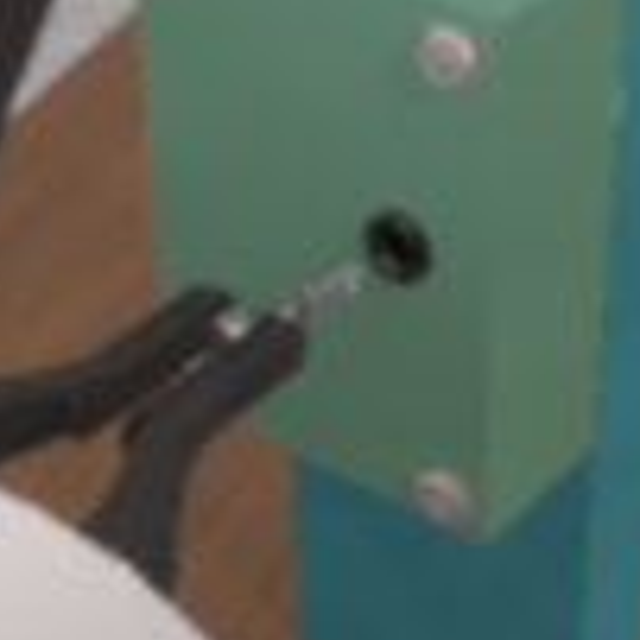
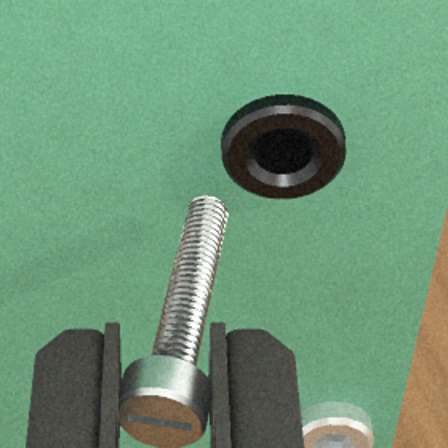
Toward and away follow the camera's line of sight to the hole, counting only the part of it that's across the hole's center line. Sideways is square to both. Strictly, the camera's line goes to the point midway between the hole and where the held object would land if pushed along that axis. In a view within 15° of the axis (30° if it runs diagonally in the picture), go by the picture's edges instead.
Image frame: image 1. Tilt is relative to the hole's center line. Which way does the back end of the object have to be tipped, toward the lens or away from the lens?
Toward the lens
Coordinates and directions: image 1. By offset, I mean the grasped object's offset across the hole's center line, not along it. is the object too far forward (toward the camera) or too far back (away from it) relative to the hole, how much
too far back, 7.0 mm
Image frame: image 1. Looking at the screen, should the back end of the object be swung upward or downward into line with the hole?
downward
